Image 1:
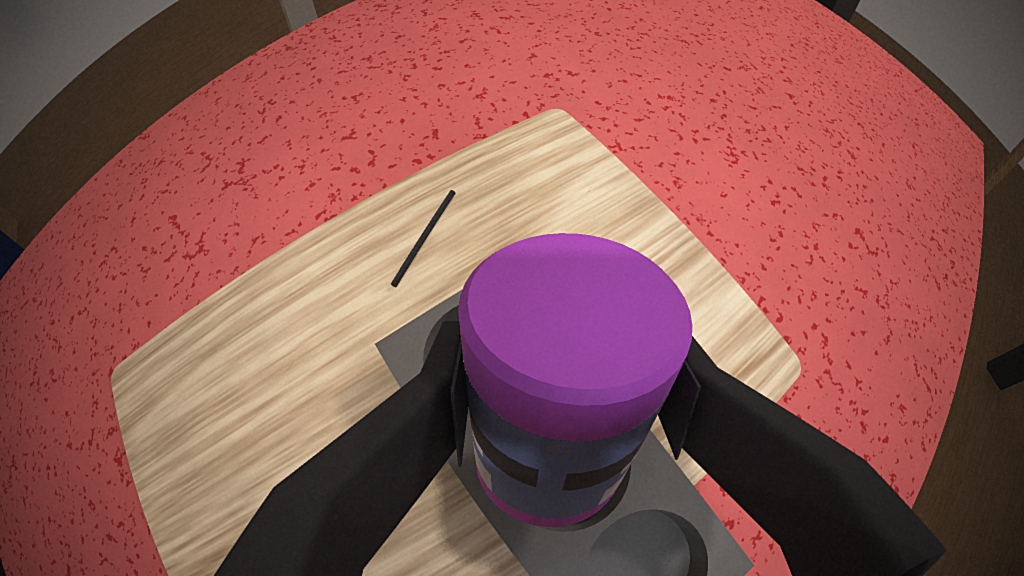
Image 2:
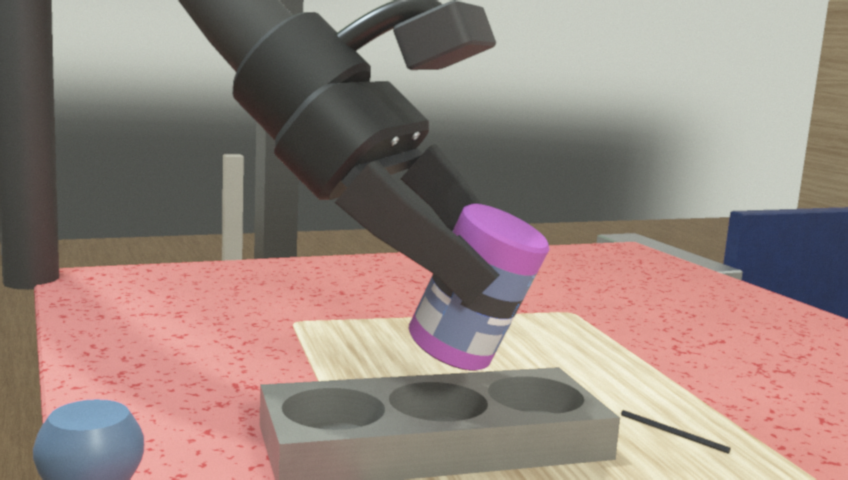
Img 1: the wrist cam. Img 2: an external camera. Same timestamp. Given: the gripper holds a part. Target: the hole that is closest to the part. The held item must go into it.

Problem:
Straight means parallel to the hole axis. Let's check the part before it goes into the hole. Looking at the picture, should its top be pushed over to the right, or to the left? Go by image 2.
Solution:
Left
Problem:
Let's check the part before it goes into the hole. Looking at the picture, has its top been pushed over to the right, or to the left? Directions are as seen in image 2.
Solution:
Right
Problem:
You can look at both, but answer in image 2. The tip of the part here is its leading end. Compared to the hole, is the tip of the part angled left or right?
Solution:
Left.
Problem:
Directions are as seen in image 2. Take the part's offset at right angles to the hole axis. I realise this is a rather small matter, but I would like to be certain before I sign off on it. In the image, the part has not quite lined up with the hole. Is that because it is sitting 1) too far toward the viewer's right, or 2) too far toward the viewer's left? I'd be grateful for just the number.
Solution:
1
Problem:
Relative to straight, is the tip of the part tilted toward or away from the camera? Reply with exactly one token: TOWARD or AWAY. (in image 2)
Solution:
AWAY
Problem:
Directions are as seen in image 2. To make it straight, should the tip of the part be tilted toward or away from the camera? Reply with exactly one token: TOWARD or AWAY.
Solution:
TOWARD
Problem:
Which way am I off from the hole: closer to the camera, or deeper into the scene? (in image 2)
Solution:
Deeper into the scene.
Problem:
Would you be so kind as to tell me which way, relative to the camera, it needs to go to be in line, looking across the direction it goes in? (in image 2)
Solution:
Toward the camera
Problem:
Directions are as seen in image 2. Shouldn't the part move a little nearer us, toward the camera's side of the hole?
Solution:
Yes
